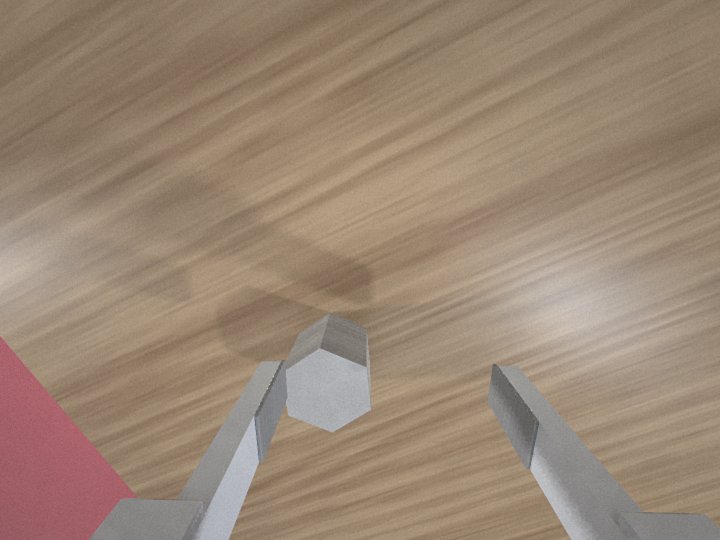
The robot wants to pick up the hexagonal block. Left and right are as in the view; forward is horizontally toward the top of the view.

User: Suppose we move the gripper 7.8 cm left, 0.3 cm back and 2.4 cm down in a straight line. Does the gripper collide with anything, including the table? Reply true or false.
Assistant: true
